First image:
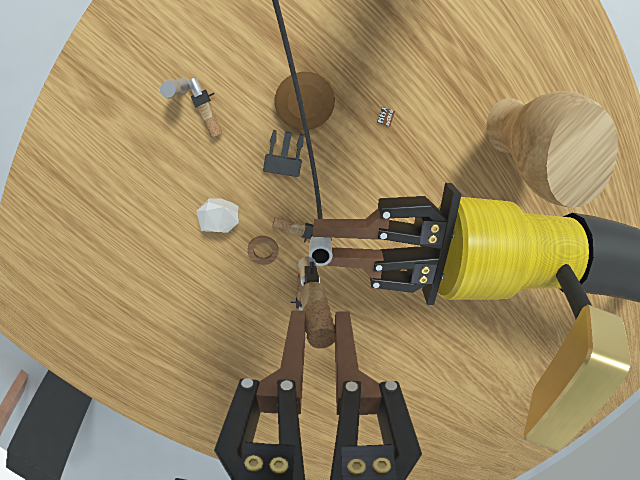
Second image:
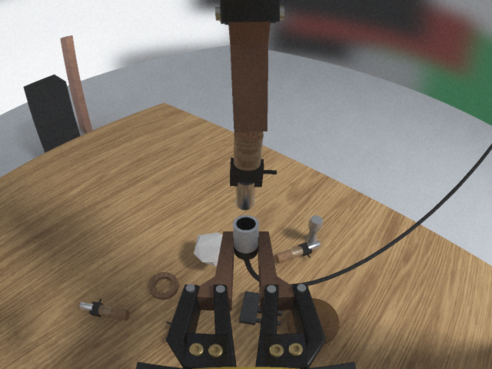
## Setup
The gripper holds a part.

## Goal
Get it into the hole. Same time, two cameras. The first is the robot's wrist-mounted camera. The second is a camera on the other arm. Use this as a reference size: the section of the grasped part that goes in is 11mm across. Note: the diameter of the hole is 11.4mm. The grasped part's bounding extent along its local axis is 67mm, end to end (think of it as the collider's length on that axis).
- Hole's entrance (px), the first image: (320, 256)
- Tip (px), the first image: (307, 263)
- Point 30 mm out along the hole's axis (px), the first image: (320, 284)
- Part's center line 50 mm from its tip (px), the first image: (317, 315)
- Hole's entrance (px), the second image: (245, 223)
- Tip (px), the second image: (244, 203)
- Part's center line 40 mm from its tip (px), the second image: (248, 146)
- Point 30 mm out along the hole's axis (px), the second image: (245, 179)
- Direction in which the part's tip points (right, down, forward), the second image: [-0.04, 0.74, 0.67]
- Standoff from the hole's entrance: 8.2 mm
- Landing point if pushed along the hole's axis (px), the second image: (244, 214)
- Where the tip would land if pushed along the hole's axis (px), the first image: (307, 256)

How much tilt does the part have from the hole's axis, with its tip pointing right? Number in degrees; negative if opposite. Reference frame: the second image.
-2

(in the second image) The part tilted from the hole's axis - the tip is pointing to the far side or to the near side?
Far side

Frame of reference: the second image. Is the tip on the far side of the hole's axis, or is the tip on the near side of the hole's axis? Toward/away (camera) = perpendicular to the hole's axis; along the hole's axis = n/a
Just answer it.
Far side

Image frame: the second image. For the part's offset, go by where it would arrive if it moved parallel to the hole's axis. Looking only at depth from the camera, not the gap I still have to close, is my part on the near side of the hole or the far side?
It's on the far side.

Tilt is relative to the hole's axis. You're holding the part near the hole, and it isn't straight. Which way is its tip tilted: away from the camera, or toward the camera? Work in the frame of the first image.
away

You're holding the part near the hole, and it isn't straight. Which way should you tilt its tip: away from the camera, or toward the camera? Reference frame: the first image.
toward

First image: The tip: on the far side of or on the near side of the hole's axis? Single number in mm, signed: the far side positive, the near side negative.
0.9
